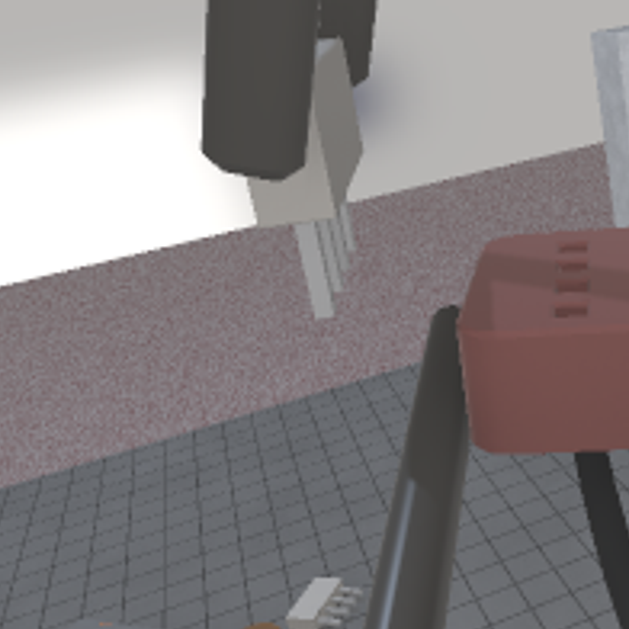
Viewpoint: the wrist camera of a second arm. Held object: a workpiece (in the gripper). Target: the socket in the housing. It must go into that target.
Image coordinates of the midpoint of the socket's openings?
[572, 274]

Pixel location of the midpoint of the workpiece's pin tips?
[337, 278]

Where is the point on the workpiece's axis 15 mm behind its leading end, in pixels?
[315, 174]

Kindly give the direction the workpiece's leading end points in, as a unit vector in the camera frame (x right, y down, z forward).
[0.12, 0.92, 0.37]

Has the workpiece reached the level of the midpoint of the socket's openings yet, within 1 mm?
yes

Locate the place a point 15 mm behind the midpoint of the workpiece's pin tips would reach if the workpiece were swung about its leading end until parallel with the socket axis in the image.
[319, 172]

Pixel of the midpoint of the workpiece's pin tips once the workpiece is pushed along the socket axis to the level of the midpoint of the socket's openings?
[338, 284]

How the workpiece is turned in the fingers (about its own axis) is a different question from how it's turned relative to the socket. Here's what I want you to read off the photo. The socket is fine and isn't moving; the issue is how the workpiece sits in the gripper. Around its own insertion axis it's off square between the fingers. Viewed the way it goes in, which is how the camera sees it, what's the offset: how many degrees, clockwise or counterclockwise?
5 degrees counterclockwise

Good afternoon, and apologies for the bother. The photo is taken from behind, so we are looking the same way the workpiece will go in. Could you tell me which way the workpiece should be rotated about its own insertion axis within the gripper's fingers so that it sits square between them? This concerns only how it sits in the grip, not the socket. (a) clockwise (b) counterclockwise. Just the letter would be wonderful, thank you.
a

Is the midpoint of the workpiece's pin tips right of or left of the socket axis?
left

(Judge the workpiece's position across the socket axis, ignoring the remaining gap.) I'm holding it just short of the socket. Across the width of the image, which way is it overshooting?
To the left.

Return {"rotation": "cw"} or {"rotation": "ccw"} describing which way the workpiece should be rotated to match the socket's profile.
{"rotation": "cw"}

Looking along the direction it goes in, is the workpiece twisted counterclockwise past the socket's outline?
Yes.

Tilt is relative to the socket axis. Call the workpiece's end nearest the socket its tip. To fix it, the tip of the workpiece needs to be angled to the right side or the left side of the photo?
It needs to be angled to the left side.

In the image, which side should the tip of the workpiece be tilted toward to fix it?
Left

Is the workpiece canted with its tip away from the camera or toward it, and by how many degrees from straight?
Tip away from the camera, 2°

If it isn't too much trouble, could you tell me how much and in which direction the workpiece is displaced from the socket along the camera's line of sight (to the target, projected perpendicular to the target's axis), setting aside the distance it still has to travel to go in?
8.0 mm away from the camera

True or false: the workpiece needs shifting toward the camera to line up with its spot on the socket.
True

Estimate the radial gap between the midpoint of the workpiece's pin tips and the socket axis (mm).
32.4 mm
